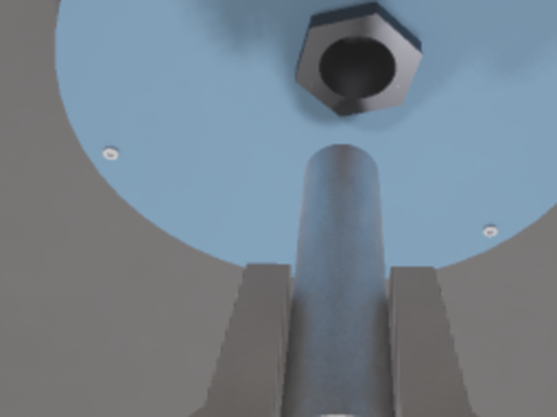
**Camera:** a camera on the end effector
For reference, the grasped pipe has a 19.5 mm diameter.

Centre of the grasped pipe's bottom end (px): (341, 176)
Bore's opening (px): (357, 68)
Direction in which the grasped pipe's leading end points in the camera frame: [0.00, -0.41, 0.91]
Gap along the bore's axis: 17.2 mm
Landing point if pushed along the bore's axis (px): (342, 133)
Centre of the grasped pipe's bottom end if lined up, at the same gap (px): (357, 109)

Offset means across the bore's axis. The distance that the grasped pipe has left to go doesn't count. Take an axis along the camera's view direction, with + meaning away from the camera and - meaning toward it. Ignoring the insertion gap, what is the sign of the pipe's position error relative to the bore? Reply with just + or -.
+

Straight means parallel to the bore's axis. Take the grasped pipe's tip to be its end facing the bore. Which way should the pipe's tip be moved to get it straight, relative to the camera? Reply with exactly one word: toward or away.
toward
